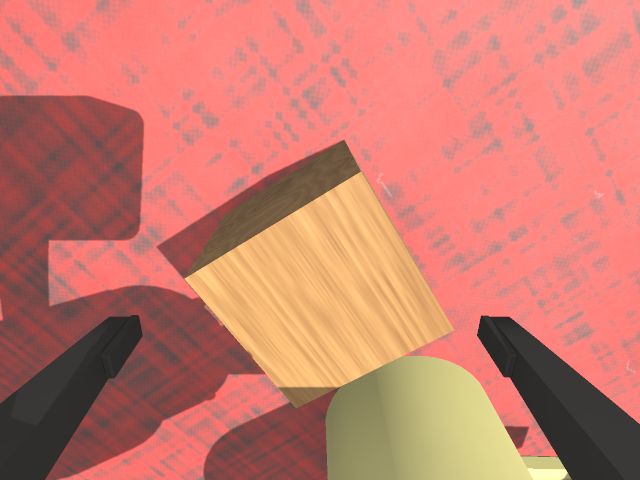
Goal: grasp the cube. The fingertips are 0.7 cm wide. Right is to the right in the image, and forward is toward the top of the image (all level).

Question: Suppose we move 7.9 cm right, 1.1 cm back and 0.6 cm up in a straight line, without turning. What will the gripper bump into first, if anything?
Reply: The cube
